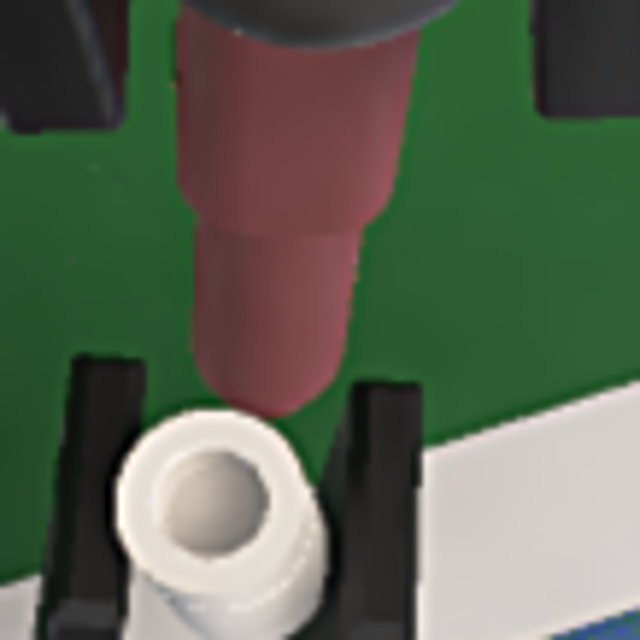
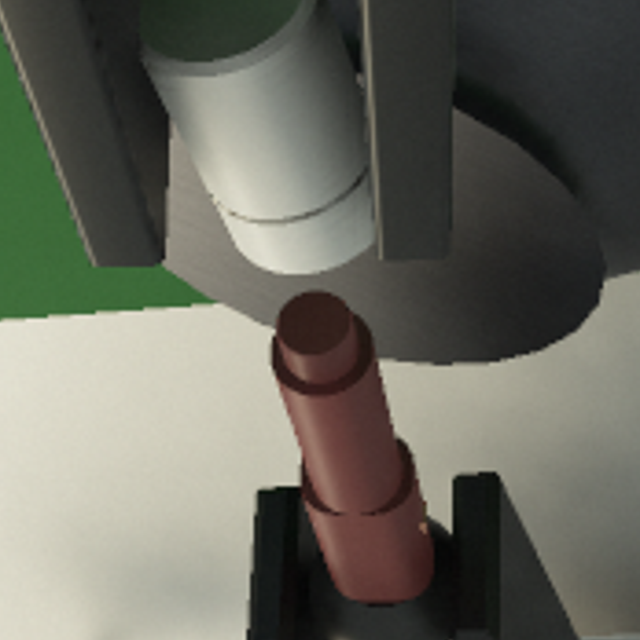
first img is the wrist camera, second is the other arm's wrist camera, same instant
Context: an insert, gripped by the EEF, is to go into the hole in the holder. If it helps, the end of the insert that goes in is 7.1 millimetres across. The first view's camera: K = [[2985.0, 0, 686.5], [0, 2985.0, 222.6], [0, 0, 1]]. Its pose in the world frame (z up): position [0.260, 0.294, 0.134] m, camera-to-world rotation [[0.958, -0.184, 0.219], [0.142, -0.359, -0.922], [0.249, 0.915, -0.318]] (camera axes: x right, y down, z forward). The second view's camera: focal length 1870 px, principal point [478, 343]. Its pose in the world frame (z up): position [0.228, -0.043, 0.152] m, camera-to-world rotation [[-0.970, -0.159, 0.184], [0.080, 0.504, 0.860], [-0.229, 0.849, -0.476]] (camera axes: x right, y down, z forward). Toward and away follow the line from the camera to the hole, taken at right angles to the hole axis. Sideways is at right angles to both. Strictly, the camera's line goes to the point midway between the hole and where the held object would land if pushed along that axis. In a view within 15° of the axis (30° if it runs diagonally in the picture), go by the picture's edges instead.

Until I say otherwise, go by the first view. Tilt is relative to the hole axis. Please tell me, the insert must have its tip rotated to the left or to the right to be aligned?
To the right.
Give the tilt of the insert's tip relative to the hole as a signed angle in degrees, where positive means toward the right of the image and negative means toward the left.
-8°
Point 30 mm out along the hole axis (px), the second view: [399, 399]
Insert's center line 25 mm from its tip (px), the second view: [346, 437]
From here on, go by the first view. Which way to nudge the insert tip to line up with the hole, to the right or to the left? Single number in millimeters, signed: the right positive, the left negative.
-6
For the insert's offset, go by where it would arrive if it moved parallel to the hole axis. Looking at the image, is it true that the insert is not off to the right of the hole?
No
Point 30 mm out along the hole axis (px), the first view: [151, 400]
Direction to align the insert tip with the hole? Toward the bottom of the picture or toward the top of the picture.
Down
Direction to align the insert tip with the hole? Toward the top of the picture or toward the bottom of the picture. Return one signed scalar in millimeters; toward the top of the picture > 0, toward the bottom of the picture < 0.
-4
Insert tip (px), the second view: [313, 322]
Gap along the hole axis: 22 mm
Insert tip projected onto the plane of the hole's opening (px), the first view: [296, 446]
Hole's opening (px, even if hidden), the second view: [312, 204]
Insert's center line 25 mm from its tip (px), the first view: [279, 221]
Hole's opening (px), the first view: [210, 501]
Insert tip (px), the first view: [264, 371]
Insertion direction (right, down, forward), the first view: [-0.03, 0.30, 0.95]
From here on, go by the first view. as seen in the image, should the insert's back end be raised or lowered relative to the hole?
it should be lowered.
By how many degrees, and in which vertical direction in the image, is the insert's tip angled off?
6° down
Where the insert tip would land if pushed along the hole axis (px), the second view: [241, 174]
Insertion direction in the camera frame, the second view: [-0.20, -0.55, -0.81]
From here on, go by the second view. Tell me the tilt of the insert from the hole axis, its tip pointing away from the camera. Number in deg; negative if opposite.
-9
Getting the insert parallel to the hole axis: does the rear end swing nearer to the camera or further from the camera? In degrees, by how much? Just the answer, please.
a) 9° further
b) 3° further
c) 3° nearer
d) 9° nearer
d
